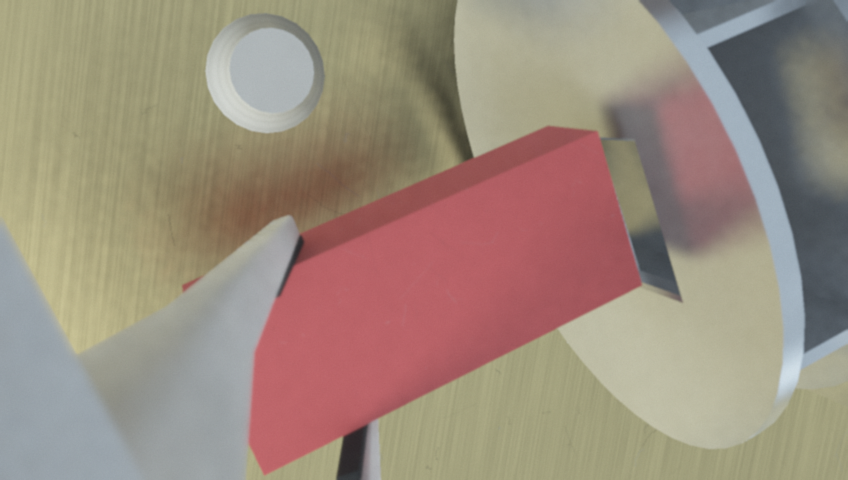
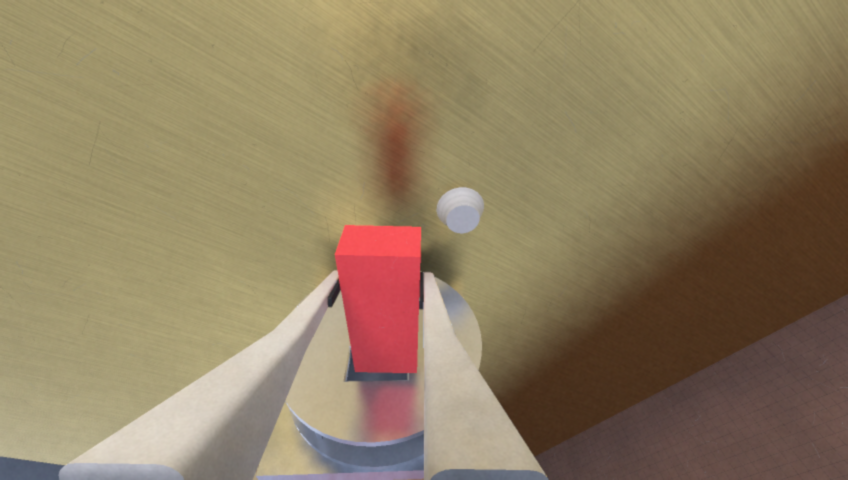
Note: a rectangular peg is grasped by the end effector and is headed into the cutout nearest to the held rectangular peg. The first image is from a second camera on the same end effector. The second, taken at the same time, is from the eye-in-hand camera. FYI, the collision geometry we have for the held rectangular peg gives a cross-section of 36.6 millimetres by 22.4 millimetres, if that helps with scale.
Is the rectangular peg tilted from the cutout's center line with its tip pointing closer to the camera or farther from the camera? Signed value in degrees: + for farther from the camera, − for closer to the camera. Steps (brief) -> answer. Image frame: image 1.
Tip at (593, 203)
50 mm back along its center line: (397, 295)
If it were straight, that would be at (397, 295)
The difference has a component of 0.0 px farther from the camera
At about 0.76 px/mm, that's 0.0 / 0.76 = 0.0 mm
Its tail end leans asin(0.0 / 50) = 0° that way
Answer: 0
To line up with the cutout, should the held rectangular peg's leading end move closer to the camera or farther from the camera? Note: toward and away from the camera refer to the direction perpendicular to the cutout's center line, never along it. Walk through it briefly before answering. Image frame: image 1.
Image 1: tip at (593, 203), cutout at (628, 216)
Image 2: tip at (387, 355), cutout at (377, 362)
Let g be the gap along the axis, d the offset away from image 1's camera, and s the offset downward in image 1
s ≈ -6.1 mm
In image 1 it looks 5.4 mm out along the axis: 0.89 g + 0.45 d + 0.01 s = 5.4
In image 2 it looks 2.9 mm out along the axis: 0.55 g + 0.83 d - 0.14 s = 2.9
Solving: g = 7.4 mm, d = -2.4 mm
Answer: farther
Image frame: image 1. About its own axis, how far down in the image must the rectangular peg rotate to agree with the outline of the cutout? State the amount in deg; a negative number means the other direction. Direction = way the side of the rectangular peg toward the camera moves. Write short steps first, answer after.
Across its tip, its midline runs from (571, 128) to (615, 274)
Matched to the cutout, that would run from (569, 127) to (616, 274)
So it's rolled about 2° down in the image
Answer: -2
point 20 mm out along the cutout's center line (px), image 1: (554, 251)
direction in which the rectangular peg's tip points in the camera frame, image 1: [0.89, -0.40, 0.22]
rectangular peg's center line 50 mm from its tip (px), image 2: (384, 300)
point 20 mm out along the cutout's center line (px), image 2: (375, 343)
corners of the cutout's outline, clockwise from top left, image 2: (350, 347), (407, 346), (407, 379), (345, 380)
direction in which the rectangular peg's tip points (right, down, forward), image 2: [-0.03, 0.80, 0.60]
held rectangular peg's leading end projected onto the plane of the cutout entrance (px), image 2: (388, 362)
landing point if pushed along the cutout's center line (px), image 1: (620, 190)
